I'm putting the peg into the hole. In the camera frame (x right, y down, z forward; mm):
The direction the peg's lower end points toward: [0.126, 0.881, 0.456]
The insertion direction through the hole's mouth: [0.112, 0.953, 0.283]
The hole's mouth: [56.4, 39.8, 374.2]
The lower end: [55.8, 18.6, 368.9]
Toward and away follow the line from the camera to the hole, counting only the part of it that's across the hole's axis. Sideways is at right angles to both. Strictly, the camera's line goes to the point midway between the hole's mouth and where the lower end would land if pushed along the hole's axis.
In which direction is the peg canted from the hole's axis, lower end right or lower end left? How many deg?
left, 0.3°
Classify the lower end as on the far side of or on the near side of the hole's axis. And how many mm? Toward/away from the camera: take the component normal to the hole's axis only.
far side, 1.2 mm
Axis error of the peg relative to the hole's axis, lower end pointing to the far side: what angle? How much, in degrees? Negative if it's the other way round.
10.8
